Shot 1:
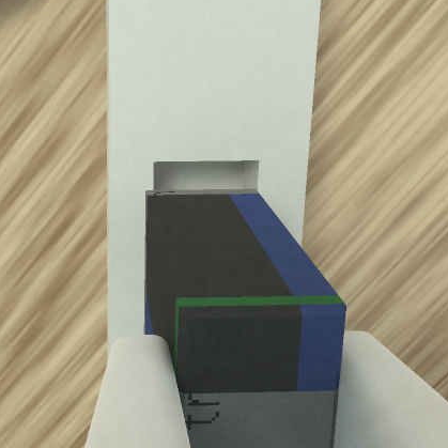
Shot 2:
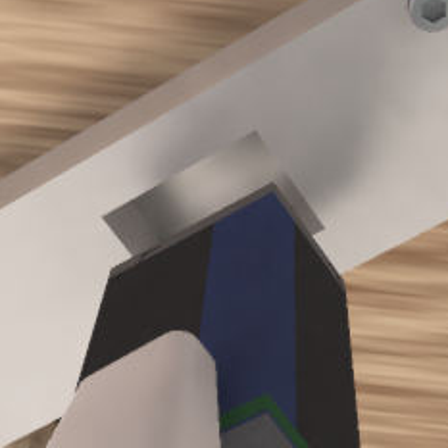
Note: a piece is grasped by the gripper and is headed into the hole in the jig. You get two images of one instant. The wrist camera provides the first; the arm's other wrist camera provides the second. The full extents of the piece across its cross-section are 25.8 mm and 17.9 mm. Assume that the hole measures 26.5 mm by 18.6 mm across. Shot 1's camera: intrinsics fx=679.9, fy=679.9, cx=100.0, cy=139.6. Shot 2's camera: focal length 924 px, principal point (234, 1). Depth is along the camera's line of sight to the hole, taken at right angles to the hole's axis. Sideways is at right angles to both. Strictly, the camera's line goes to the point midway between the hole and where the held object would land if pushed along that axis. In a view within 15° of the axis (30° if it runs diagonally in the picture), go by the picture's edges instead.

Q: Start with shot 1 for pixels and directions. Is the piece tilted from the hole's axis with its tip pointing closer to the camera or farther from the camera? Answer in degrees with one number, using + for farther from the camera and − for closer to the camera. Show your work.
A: If it were straight, the piece would be seen about 27° from end-on
It's seen about 26° from end-on
Its back end leans 27 - 26 = 1° closer to the camera, so its tip points farther from the camera
So: 1

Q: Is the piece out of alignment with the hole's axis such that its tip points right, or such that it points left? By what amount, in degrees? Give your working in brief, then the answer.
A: Tip at (197, 261)
30 mm back along its center line: (237, 362)
If it were straight, that would be at (237, 365)
The difference has a component of 1.3 px right
At about 8.0 px/mm, that's 1.3 / 8.0 = 0.2 mm
Its back end leans asin(0.2 / 30) = 0° that way
So: 0°

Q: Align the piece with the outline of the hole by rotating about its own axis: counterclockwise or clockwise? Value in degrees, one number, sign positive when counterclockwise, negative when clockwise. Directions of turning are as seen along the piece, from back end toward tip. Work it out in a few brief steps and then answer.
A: Across its tip, its midline runs from (148, 261) to (246, 260)
Matched to the hole, that would run from (148, 261) to (246, 260)
So it's rolled about 0°
So: 0
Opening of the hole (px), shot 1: (203, 231)
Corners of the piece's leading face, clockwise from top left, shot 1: (149, 193), (249, 191), (242, 325), (148, 327)
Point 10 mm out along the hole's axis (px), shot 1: (214, 254)
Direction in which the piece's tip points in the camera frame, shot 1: [-0.03, -0.25, 0.97]
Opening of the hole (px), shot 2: (212, 222)
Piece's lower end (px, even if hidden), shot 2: (227, 271)
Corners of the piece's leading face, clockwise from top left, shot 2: (119, 266), (271, 185), (337, 276), (187, 351)
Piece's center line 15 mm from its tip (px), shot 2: (220, 348)
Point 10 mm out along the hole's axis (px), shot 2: (208, 264)
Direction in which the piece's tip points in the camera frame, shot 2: [0.05, -0.34, 0.94]
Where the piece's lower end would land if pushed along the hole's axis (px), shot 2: (230, 231)
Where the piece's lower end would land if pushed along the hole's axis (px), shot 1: (189, 238)

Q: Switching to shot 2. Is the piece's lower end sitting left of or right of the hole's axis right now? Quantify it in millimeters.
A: 2.7 mm right

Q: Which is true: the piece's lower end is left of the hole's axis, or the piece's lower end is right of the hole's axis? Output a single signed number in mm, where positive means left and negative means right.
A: -2.7
